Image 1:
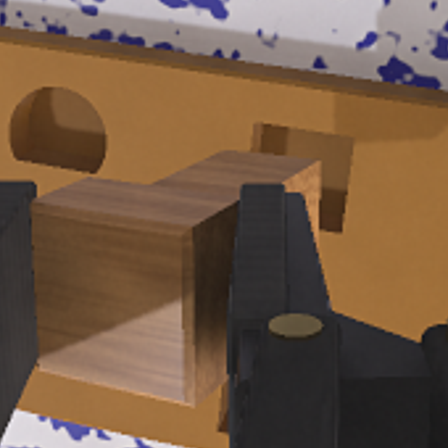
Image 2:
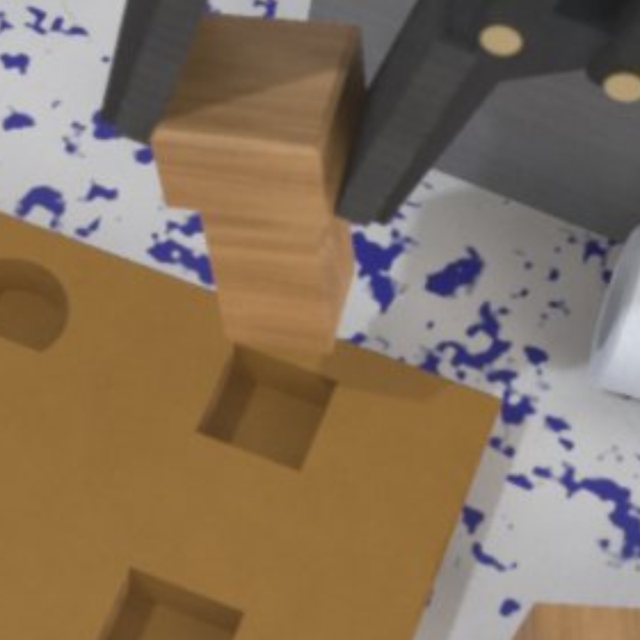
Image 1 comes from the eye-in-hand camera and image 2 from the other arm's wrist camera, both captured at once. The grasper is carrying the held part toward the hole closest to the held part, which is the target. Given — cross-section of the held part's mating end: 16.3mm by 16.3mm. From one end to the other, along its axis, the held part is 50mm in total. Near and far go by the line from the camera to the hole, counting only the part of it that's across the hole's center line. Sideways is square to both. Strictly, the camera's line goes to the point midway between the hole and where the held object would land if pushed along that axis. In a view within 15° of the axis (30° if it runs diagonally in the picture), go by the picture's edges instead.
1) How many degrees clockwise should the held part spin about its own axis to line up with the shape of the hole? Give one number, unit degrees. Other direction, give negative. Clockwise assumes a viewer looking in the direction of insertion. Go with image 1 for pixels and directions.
+6

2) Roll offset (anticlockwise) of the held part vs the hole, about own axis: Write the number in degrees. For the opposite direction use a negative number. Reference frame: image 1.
+6

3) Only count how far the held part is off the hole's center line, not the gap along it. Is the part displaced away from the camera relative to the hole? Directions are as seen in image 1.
No

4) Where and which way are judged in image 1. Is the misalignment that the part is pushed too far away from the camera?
No

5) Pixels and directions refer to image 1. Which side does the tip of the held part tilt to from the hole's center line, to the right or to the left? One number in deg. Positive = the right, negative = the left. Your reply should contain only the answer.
+12

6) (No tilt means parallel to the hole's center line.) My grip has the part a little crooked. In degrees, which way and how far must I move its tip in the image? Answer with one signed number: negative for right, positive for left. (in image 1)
12°
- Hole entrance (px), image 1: (298, 178)
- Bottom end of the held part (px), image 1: (271, 204)
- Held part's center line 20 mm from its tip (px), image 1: (215, 239)
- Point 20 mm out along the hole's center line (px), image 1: (279, 211)
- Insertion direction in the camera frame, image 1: [0.17, -0.18, 0.97]
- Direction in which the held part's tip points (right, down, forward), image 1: [0.39, -0.14, 0.91]
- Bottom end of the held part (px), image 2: (291, 304)
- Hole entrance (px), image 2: (267, 406)
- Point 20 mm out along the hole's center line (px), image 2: (281, 345)
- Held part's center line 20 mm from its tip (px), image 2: (278, 222)
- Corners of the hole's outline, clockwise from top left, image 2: (235, 342), (338, 381), (300, 472), (195, 431)
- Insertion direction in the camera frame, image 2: [-0.03, 0.40, 0.91]
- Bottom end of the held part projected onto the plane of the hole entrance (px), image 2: (271, 389)
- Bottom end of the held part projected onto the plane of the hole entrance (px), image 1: (297, 160)

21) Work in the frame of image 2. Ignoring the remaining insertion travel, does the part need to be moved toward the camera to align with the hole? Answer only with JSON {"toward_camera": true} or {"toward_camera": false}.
{"toward_camera": true}

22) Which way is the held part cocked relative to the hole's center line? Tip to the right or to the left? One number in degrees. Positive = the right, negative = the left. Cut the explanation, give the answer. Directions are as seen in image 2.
+13

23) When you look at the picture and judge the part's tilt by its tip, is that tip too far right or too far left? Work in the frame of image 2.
The tip is too far right.
